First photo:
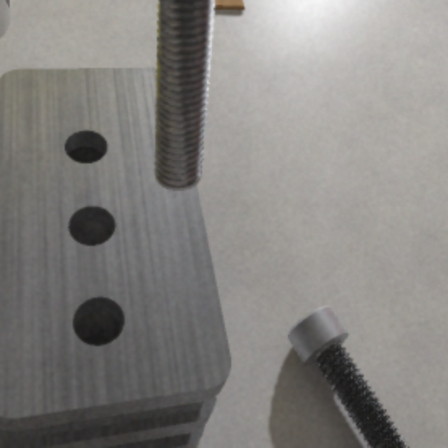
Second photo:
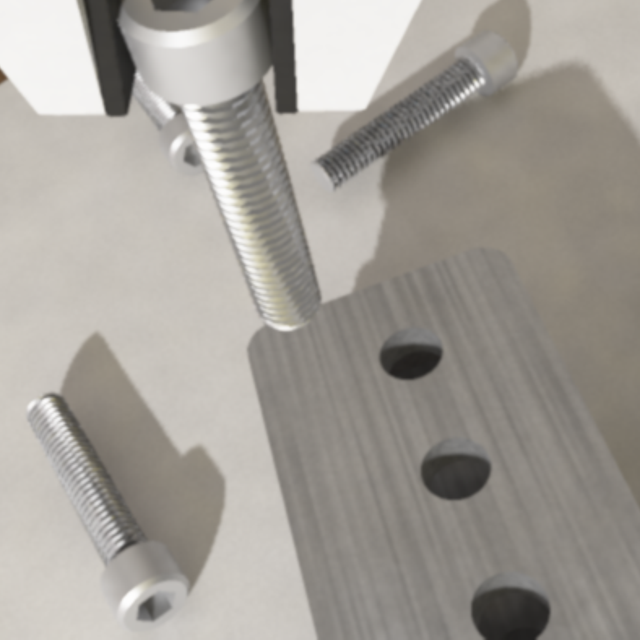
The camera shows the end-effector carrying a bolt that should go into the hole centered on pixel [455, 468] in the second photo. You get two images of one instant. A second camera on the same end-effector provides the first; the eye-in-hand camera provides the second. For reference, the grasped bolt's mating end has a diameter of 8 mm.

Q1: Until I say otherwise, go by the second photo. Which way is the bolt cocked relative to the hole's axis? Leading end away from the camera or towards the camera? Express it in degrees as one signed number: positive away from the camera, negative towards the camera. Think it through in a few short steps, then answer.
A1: If it were straight, the bolt would be seen about 43° from end-on
It's seen about 33° from end-on
Its upper end leans 43 - 33 = 10° towards the camera, so its leading end points away from the camera
Answer: 10
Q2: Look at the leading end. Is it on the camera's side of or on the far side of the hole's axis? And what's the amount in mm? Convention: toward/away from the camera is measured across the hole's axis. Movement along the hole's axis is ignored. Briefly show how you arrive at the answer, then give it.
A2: The second photo: leading end at [288, 302], hole at [455, 468]
The first photo: leading end at [178, 175], hole at [92, 225]
Let g be the gap along the axis, d the offset away from the second photo's camera, and s the offset to the right in the second photo
s ≈ -11.6 mm
In the second photo it looks 23.5 mm out along the axis: 0.53 g + 0.85 d + 0.06 s = 23.5
In the first photo it looks 8.7 mm out along the axis: 0.54 g - 0.83 d - 0.14 s = 8.7
Solving: g = 29.0 mm, d = 10.4 mm
Answer: Far side, 10.4 mm
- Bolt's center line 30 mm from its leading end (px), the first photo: [185, 23]
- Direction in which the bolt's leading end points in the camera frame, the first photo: [-0.10, 0.81, 0.58]
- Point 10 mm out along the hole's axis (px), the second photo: [441, 426]
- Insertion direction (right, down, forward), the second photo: [0.26, 0.66, 0.70]
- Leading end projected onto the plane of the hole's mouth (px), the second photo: [348, 437]
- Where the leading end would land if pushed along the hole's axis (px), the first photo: [158, 265]
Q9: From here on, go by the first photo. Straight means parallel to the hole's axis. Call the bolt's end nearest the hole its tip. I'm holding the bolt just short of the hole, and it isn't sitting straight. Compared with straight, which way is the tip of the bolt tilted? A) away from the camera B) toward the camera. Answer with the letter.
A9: B
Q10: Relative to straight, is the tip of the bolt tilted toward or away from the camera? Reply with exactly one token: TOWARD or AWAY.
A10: TOWARD
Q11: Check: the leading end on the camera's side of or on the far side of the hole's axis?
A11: Camera's side
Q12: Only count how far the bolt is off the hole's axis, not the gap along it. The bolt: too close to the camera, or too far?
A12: Too close
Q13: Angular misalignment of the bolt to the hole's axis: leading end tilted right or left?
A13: Right
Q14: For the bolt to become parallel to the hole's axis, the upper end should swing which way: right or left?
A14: Right
